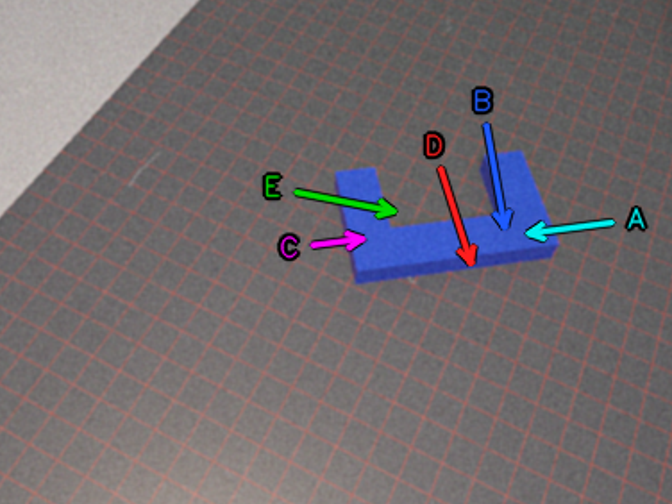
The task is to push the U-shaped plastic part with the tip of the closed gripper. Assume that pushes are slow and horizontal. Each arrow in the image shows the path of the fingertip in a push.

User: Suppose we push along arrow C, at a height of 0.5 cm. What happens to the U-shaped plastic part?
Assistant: It slides along with almost no turn.
